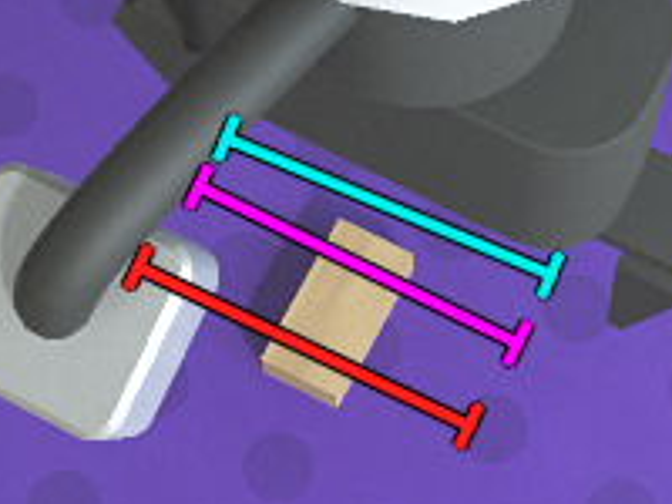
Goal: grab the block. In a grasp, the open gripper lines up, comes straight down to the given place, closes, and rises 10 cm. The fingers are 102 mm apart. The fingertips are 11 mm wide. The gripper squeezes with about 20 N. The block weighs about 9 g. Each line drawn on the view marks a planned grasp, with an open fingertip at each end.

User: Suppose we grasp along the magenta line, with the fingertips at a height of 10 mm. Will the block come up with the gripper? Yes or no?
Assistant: Yes
